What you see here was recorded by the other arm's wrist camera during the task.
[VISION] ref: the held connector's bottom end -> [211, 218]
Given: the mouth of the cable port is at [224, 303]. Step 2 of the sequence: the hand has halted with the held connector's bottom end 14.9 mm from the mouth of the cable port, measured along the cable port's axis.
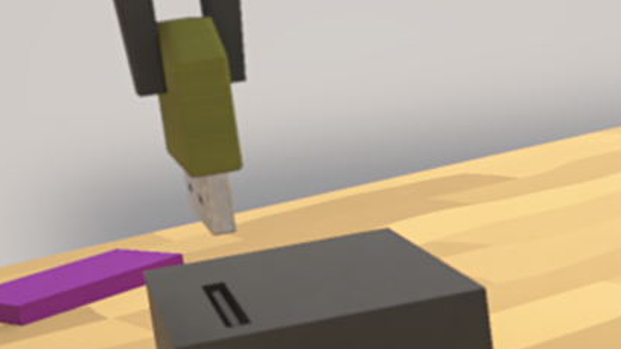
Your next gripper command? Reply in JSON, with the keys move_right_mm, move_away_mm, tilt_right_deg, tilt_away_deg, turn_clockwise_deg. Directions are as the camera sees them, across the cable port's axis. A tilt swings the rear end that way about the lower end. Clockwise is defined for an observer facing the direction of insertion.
{"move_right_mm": 0.1, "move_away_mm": -0.1, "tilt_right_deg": 0, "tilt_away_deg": 0, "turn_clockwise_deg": 0}
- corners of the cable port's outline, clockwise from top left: [200, 285], [223, 281], [252, 323], [226, 328]
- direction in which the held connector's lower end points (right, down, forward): [0.13, 0.98, 0.16]
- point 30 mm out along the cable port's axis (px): [198, 130]
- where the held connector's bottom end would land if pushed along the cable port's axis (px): [224, 303]
